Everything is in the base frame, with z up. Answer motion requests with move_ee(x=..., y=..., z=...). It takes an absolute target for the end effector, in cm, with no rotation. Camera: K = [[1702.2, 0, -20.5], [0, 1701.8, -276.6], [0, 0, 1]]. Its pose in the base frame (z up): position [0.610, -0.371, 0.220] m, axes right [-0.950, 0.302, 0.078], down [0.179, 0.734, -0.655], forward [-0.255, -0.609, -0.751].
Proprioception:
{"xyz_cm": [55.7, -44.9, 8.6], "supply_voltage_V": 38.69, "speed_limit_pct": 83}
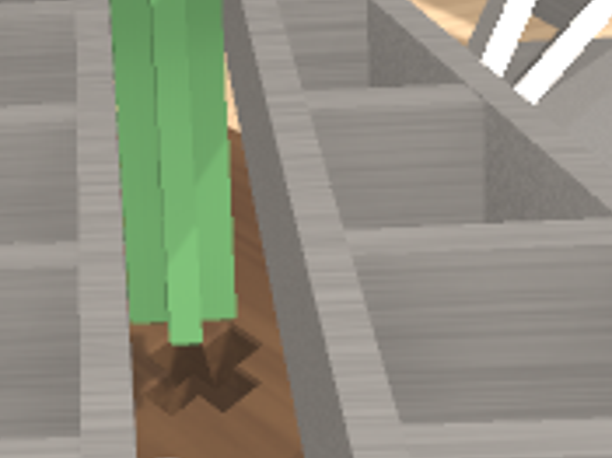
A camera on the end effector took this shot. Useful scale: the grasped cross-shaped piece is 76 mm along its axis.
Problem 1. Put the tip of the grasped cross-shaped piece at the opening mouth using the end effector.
move_ee(x=55.6, y=-44.5, z=8.1)
